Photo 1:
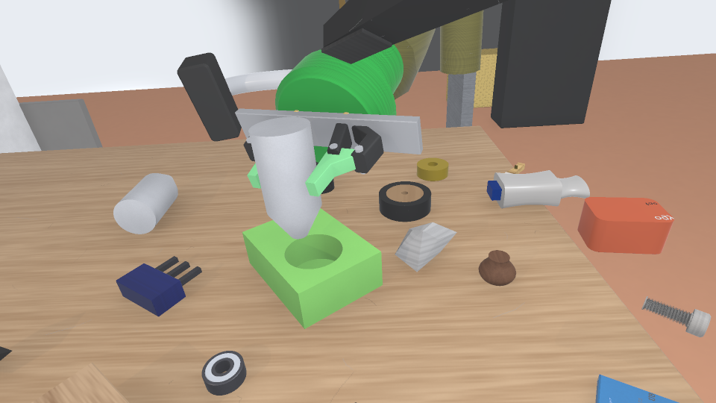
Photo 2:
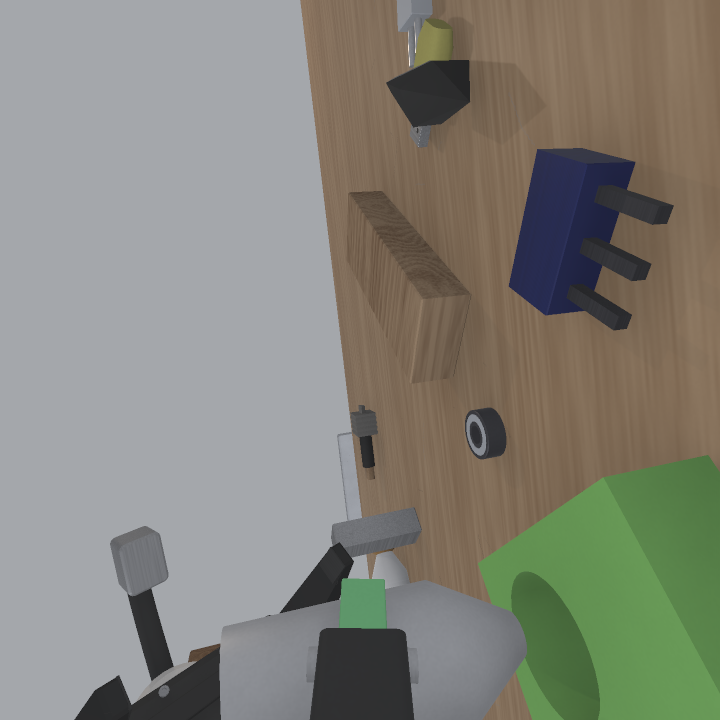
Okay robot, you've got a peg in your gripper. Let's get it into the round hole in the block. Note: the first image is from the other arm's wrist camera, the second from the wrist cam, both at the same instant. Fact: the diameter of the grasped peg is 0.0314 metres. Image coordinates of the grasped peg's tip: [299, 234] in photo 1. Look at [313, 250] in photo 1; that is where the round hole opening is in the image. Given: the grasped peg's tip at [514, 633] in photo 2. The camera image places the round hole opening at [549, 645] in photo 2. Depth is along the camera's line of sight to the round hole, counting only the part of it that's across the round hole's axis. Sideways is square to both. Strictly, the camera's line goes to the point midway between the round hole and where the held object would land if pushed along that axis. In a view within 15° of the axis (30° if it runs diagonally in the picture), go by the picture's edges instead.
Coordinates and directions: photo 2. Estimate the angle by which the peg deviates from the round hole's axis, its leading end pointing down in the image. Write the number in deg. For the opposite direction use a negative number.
1

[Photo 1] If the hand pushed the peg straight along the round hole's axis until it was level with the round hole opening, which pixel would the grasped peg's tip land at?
[301, 248]

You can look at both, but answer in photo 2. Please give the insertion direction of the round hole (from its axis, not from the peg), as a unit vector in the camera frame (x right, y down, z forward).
[0.97, -0.13, 0.23]

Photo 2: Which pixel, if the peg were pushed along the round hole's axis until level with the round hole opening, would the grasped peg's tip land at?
[552, 622]

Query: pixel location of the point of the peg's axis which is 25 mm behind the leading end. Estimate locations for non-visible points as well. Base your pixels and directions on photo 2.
[416, 660]

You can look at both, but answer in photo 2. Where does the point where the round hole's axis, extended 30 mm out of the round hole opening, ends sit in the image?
[438, 678]

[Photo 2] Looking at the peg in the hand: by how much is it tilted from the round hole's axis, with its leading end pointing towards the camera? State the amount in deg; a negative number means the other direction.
-1

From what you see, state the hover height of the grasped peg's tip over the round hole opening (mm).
10.5

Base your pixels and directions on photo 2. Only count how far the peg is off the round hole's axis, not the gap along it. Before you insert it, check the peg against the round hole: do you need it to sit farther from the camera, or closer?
Farther

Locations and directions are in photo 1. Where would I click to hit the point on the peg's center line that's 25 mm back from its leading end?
[292, 196]

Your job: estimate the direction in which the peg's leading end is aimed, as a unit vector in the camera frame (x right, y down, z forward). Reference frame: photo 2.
[0.97, -0.11, 0.23]
